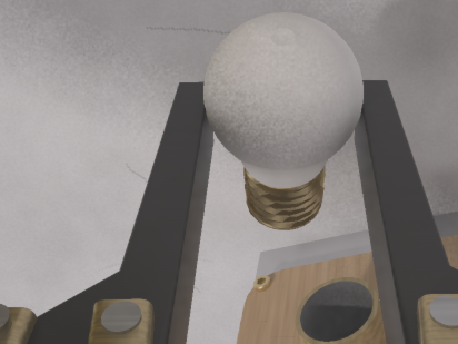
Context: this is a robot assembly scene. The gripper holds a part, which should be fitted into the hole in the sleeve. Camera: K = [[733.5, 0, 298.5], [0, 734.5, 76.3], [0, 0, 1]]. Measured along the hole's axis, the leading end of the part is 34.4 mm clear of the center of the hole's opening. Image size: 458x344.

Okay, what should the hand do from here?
Swing the part's rear end 12.6° left and 25.6° away from the camera, pivoting on its leading end. Shift the part 1 mm towards the camera. Then push it straight in.
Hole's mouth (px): [336, 310]
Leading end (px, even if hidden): [284, 198]
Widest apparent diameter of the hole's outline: 77 px
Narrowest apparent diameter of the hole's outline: 55 px
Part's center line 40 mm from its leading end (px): [283, 75]
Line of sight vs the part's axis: 32.1°
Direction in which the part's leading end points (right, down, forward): [-0.01, 0.66, 0.75]
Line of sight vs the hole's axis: 46.3°
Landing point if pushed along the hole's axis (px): [334, 307]
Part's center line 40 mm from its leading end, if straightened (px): [212, 40]
